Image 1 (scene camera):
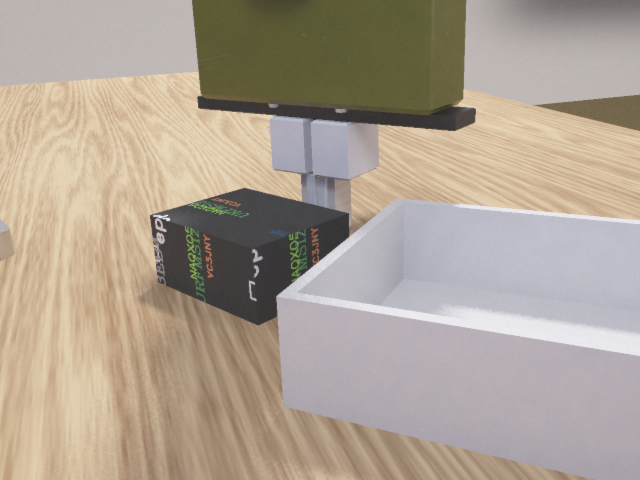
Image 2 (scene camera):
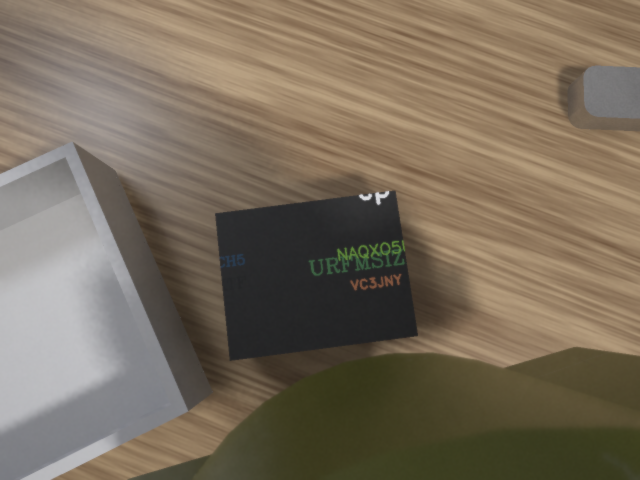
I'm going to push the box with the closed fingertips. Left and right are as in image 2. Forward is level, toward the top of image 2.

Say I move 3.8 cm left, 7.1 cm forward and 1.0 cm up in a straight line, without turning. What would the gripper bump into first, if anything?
The box
